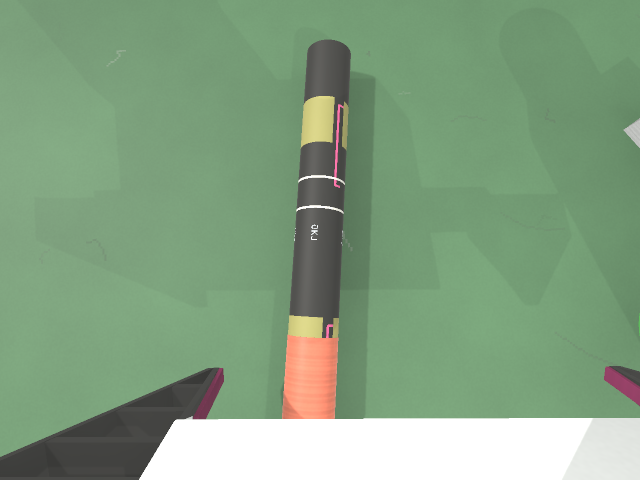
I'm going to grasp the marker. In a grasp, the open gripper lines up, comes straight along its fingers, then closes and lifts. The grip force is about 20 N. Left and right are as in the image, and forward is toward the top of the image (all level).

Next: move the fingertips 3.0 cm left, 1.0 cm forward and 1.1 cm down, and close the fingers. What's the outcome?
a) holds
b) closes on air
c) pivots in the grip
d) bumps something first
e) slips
a
